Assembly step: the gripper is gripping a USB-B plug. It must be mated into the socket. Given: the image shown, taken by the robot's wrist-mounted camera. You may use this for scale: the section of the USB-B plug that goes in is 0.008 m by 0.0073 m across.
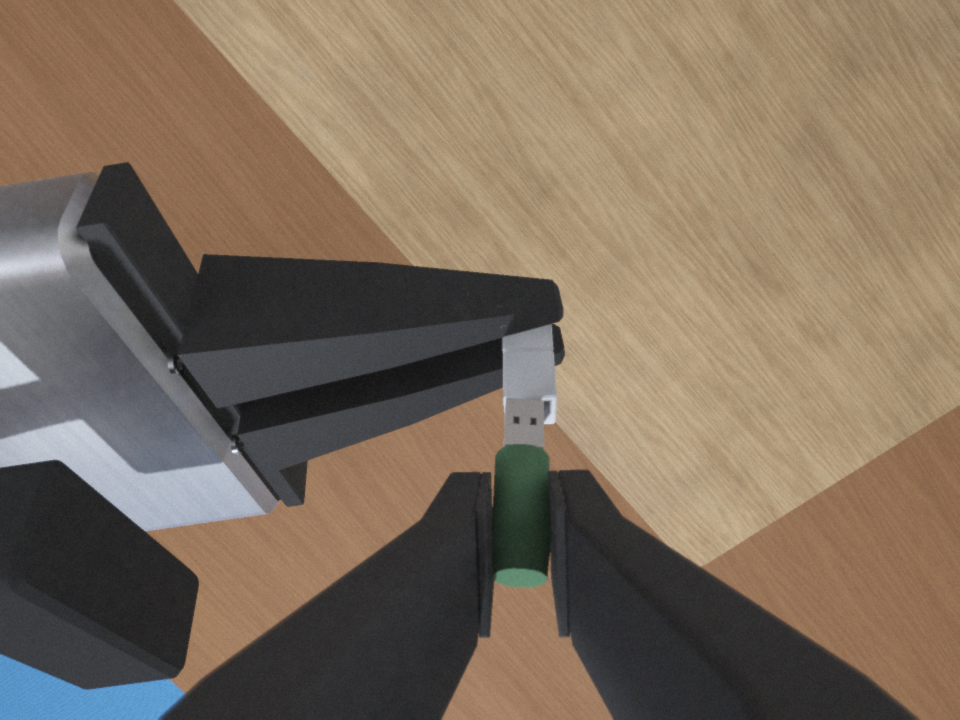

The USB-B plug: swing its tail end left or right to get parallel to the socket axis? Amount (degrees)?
Right, 2 deg
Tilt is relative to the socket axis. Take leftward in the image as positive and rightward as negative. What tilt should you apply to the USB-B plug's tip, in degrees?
2°
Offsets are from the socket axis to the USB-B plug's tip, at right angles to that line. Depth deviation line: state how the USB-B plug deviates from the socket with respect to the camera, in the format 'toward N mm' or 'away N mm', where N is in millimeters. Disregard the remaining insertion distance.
toward 5 mm
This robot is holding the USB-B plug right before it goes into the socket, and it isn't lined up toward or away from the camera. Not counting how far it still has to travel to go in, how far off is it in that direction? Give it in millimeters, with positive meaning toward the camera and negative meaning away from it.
+5 mm
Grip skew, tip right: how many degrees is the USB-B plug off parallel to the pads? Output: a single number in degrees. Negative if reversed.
2
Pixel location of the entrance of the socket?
(530, 411)
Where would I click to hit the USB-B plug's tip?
(523, 408)
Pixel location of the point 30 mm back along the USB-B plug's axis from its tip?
(520, 539)
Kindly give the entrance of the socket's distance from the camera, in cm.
15.1 cm
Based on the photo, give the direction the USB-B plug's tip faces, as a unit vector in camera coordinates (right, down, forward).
[0.05, -0.78, 0.63]
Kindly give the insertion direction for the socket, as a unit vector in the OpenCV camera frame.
[0.01, -0.78, 0.63]
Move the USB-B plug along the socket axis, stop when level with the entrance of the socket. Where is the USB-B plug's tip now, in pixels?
(522, 398)
